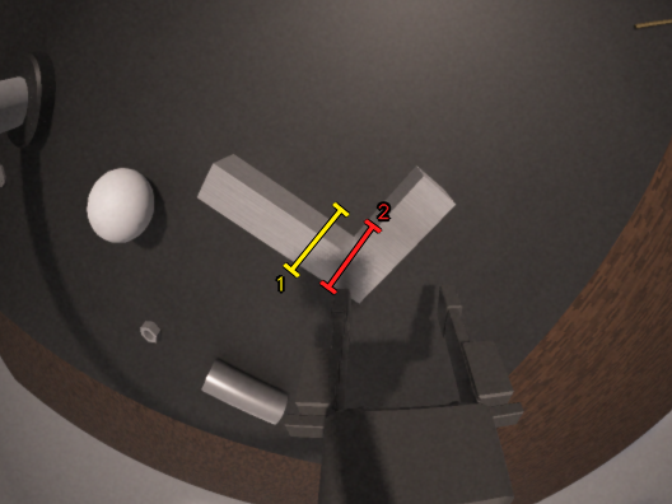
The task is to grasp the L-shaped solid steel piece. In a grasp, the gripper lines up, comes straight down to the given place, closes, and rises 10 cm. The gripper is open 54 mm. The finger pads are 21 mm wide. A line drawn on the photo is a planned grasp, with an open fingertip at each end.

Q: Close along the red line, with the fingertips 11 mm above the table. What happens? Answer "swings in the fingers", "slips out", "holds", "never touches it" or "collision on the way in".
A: collision on the way in
